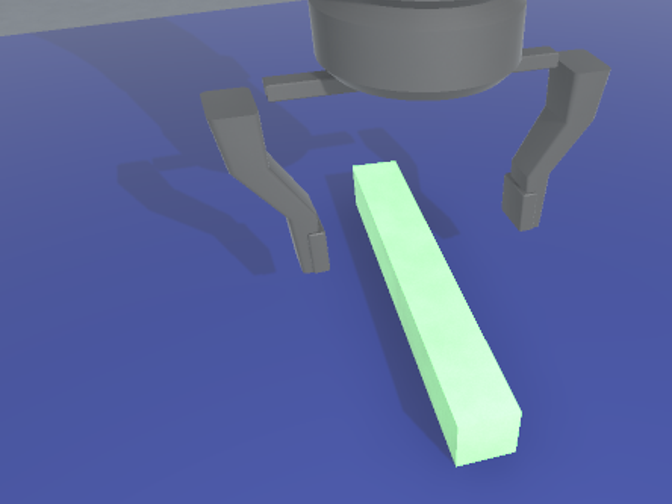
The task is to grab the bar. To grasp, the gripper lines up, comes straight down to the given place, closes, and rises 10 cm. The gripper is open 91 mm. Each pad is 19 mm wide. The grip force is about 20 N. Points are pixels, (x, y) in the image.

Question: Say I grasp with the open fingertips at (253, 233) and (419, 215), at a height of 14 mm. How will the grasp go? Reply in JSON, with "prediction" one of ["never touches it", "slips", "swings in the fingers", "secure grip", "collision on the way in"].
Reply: {"prediction": "secure grip"}
